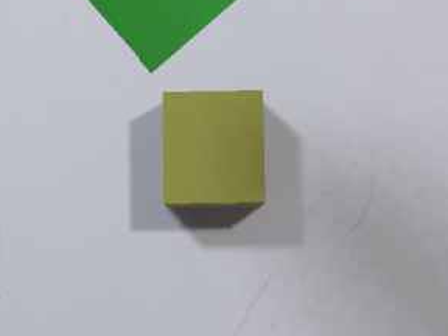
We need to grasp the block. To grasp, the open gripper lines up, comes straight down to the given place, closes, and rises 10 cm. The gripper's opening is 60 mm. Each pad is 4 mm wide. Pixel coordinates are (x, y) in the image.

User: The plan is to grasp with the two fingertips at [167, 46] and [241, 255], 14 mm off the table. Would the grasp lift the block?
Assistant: Yes
